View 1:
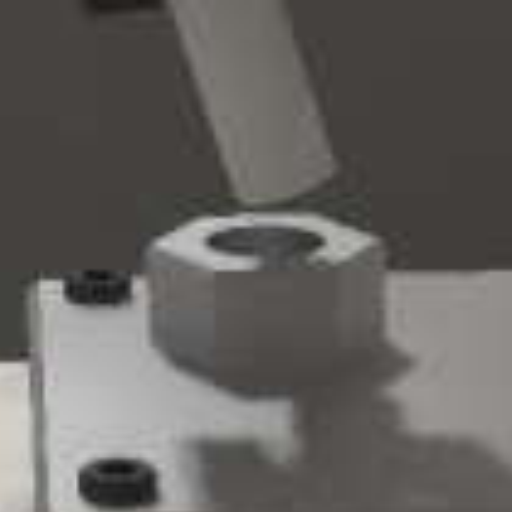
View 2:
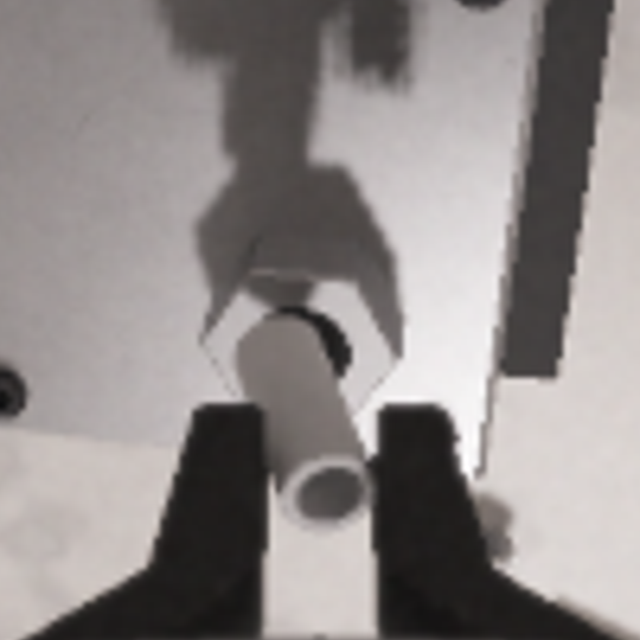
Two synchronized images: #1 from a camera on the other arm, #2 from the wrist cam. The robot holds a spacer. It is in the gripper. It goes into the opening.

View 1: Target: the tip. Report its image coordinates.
(286, 182)
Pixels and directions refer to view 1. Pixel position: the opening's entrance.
(265, 241)
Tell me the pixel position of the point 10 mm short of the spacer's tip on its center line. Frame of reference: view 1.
(240, 46)
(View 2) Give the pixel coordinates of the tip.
(277, 354)
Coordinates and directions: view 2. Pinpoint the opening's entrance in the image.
(298, 352)
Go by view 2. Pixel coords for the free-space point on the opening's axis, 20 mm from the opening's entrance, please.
(269, 496)
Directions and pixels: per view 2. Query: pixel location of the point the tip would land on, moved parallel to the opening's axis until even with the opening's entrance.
(284, 323)
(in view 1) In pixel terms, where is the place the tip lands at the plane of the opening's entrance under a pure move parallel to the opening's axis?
(287, 251)
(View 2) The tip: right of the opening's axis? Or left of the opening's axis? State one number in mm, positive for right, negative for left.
-1.7
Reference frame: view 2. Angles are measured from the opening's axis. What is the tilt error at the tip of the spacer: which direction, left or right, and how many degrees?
Left, 18°
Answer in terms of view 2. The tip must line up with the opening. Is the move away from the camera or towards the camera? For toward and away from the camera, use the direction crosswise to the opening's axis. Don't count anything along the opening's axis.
away
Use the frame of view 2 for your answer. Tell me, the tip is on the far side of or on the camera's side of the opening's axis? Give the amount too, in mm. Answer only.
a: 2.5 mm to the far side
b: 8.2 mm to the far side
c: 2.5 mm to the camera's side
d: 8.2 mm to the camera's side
c
